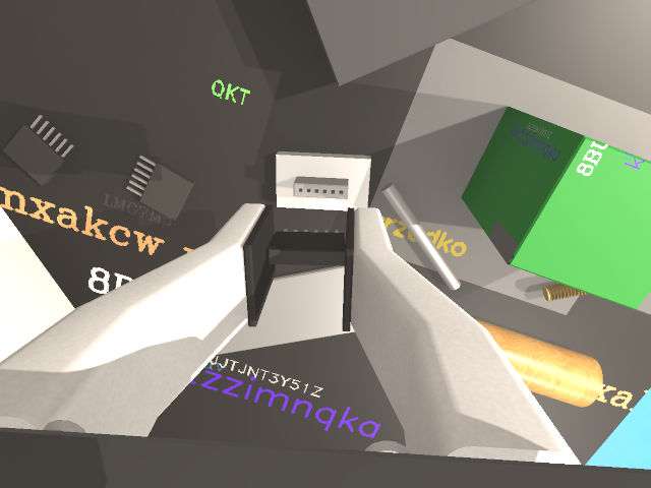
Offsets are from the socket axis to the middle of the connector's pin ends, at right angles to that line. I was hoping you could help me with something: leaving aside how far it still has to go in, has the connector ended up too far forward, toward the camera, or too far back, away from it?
back
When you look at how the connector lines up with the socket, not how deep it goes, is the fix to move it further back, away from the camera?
No
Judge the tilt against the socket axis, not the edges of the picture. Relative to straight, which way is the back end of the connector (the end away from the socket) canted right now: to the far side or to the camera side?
Camera side
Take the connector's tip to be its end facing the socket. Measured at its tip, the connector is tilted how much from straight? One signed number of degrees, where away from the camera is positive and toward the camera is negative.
+7°
